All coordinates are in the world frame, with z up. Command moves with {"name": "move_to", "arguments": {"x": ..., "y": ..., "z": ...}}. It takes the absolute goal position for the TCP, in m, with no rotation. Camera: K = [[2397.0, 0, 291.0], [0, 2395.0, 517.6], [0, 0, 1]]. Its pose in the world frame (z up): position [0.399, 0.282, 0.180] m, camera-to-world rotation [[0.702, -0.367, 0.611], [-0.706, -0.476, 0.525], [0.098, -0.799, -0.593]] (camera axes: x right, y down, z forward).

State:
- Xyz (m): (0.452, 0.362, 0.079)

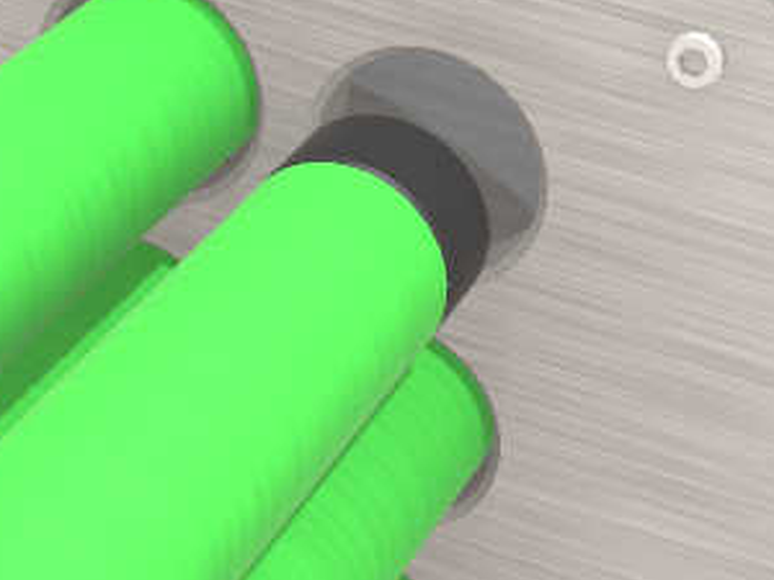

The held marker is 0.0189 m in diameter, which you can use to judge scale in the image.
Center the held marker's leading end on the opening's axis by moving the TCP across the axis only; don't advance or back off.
{"name": "move_to", "arguments": {"x": 0.452, "y": 0.362, "z": 0.080}}
